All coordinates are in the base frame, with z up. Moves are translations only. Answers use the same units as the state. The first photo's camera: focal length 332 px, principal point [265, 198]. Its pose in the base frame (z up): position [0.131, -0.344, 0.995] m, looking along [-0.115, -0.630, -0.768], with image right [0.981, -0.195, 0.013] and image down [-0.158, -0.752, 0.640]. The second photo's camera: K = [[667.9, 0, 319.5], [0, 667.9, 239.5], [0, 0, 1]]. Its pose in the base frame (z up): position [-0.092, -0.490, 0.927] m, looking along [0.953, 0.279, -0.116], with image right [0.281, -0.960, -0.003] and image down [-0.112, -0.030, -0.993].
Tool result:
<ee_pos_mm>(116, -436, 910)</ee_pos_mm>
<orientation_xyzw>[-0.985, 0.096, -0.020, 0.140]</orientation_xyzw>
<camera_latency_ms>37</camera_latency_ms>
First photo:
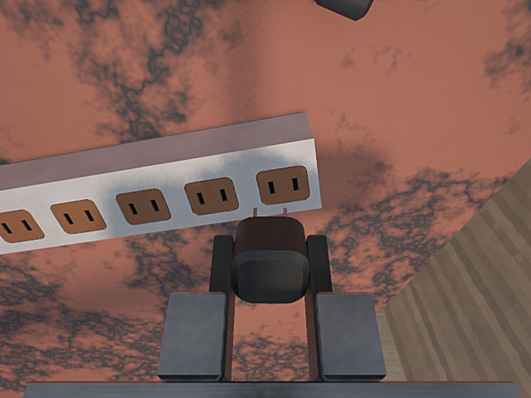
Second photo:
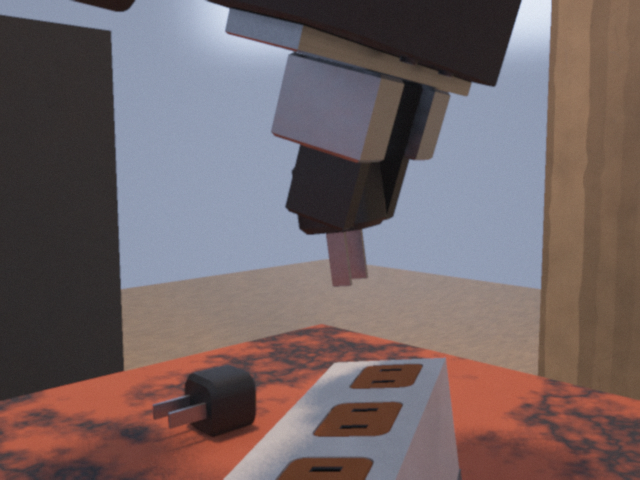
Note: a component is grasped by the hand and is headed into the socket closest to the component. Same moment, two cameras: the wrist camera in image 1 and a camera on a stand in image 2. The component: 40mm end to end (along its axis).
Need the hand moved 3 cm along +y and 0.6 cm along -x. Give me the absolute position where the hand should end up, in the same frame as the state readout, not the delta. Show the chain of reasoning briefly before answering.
Now at (116, -436, 910)
Move by (-6, 30, 0)
x: 116 - 6 = 110
y: -436 + 30 = -406
z: 910 + 0 = 910
Answer: (110, -406, 910)
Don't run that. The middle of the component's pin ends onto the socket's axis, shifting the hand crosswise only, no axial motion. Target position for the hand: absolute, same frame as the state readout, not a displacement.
(122, -443, 911)
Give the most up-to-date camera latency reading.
37 ms
